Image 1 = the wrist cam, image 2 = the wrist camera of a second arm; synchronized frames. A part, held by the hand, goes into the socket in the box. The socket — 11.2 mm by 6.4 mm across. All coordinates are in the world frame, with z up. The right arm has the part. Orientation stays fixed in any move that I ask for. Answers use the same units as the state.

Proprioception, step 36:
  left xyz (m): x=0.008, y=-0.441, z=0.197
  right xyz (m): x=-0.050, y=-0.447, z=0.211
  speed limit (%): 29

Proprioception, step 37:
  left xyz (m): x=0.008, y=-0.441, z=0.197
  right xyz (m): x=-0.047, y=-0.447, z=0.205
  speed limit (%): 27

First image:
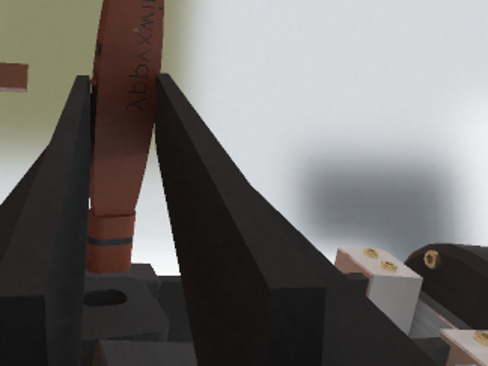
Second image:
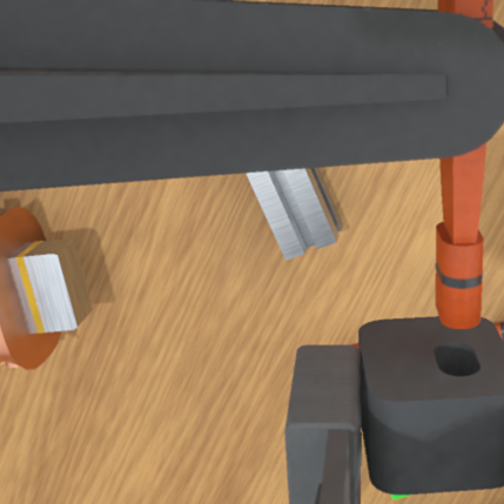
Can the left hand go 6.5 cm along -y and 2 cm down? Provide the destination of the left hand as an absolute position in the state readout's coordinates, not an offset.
x=0.008, y=-0.506, z=0.177
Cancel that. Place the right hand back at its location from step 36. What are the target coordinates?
x=-0.050, y=-0.447, z=0.211
